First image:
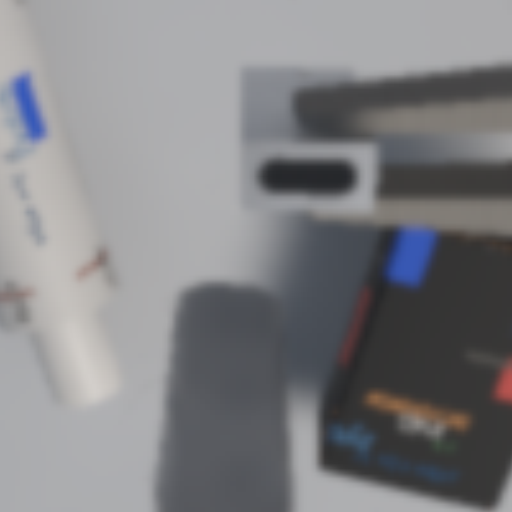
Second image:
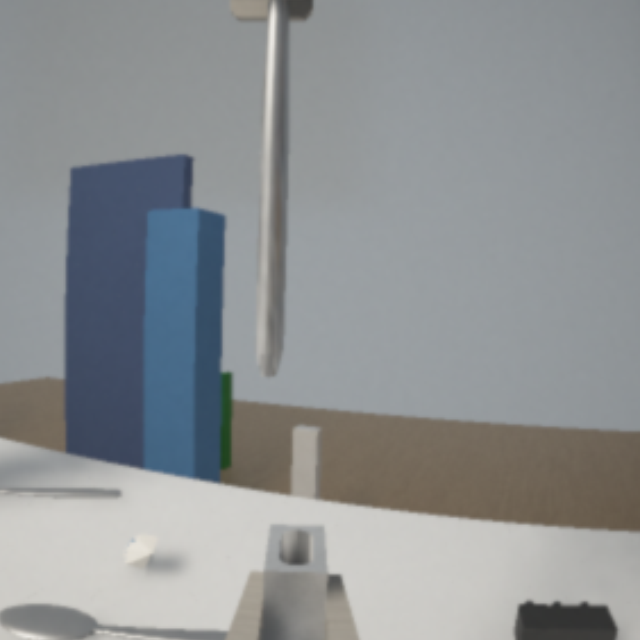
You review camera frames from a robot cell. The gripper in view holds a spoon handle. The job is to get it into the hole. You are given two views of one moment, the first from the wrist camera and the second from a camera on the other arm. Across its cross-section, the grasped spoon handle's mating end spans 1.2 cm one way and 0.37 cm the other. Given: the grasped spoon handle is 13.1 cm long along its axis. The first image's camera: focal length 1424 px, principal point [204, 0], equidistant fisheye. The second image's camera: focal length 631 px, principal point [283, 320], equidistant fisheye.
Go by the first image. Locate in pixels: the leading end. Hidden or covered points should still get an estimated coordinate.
[230, 291]
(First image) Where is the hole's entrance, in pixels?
[307, 176]
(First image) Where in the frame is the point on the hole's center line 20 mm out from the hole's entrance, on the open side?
[315, 229]
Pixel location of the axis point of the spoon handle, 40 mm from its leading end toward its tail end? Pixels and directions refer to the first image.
[225, 463]
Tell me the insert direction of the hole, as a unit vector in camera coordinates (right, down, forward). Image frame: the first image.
[0.03, -0.19, 0.98]
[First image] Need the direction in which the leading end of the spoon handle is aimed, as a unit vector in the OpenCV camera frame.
[0.03, -0.19, 0.98]
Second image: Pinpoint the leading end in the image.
[269, 373]
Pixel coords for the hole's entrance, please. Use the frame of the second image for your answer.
[296, 546]
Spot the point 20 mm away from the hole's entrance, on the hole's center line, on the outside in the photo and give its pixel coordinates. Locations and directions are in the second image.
[300, 428]
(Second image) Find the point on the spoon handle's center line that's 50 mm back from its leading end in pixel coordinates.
[277, 76]
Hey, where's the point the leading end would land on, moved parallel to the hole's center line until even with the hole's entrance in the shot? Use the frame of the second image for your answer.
[266, 521]
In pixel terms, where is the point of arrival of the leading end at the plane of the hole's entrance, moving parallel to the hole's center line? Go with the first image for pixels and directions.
[232, 213]
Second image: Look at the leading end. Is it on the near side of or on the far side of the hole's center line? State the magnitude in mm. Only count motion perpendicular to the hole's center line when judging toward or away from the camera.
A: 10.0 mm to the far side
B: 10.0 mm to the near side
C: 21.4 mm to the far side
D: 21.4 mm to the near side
A
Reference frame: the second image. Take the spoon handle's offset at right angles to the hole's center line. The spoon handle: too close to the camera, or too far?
Too far
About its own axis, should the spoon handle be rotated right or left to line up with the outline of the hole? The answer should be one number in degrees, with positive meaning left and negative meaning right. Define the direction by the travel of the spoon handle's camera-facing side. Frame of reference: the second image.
-4
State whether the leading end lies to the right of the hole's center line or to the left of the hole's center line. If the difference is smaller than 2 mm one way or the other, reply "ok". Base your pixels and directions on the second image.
left
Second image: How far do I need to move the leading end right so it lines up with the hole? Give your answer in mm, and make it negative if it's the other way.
5.1
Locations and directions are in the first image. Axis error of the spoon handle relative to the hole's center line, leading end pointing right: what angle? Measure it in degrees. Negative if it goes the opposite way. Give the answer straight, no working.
0
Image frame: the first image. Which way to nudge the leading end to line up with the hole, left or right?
right
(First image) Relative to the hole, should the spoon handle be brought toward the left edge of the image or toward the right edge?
It should be brought toward the right edge.
